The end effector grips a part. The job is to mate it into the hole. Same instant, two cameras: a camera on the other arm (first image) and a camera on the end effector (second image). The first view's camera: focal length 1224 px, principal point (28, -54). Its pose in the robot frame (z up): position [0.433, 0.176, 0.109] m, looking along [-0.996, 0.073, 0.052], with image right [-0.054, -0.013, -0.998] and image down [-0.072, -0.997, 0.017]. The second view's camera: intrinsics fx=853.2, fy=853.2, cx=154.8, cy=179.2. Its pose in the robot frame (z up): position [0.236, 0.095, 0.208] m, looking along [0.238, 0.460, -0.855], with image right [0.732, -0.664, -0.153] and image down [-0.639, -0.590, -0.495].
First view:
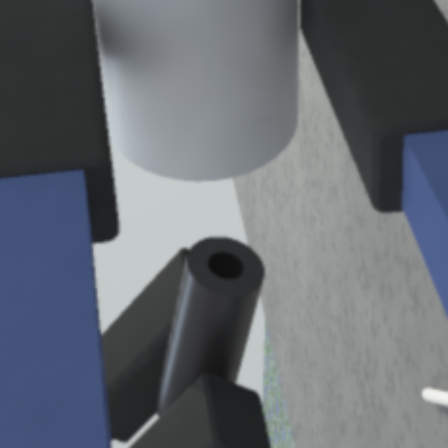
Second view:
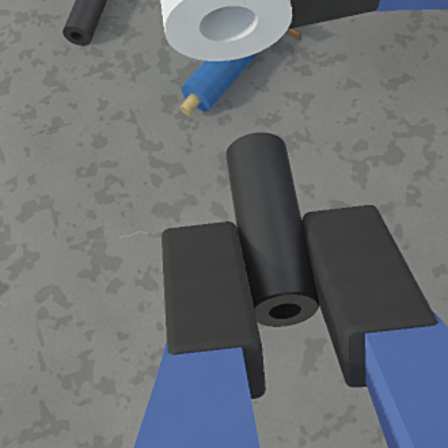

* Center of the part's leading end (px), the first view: (225, 265)
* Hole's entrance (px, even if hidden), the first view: (200, 113)
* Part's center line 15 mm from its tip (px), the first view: (206, 347)
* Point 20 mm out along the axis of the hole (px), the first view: (207, 239)
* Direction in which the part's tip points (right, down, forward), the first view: [0.08, -0.83, -0.55]
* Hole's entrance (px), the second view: (228, 24)
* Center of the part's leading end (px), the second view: (256, 152)
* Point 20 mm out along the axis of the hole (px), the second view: (244, 128)
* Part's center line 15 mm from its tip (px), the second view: (270, 231)
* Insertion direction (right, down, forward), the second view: [-0.09, -0.89, 0.44]
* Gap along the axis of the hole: 23.4 mm
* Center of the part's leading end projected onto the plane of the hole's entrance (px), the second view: (236, 29)
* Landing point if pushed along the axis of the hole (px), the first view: (219, 119)

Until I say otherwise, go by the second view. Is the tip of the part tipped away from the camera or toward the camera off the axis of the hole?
Away

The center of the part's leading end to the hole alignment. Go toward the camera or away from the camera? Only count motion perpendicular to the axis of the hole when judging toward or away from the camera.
Toward

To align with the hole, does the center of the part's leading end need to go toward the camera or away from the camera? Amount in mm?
Toward, 2.0 mm

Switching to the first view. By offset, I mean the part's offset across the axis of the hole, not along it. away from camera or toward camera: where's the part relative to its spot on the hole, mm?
toward camera, 1.1 mm
